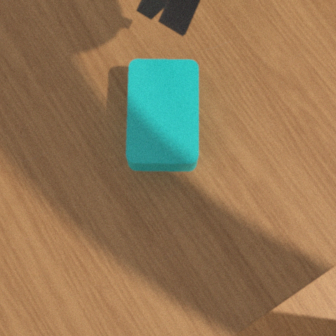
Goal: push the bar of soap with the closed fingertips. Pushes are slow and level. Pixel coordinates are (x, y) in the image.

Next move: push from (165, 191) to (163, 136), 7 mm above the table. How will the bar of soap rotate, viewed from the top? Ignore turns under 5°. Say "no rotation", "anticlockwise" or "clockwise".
no rotation
